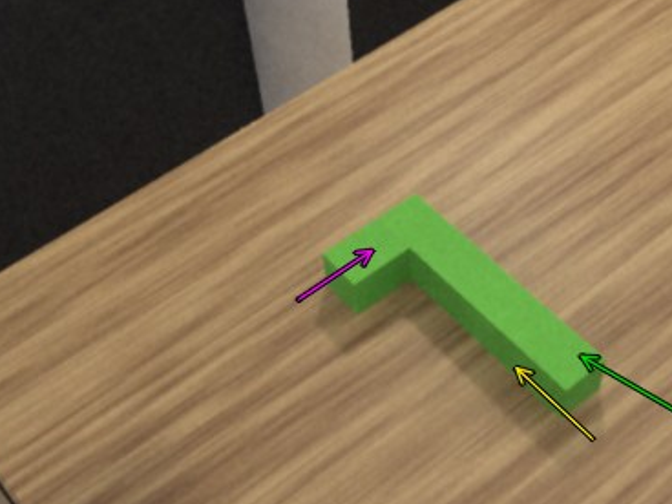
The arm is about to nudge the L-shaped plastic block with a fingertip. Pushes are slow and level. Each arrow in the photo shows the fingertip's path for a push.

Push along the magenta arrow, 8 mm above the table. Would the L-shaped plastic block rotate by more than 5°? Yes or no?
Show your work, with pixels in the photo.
The push goes from [298, 299] to [371, 250].
In the photo, it goes mostly right.
The center of mass is at [460, 293]. Projected to the push's height, it's at [460, 298].
The push's line passes above the center of mass.
Pushing right, above the center of mass, turns it clockwise.
Answer: Yes
